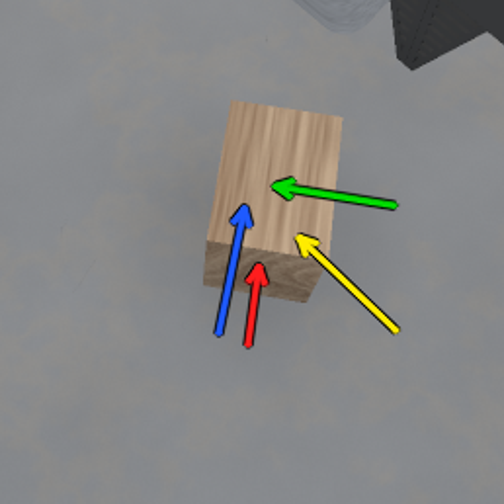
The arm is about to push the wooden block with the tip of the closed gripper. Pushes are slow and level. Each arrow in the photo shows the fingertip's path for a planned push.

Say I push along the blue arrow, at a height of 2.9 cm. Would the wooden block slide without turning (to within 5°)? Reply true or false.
false
